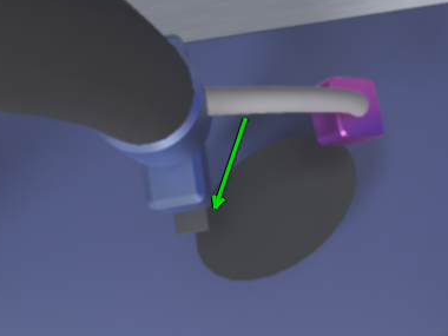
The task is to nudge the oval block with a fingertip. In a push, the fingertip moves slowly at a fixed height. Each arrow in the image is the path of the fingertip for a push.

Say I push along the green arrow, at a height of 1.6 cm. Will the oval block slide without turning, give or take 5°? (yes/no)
no
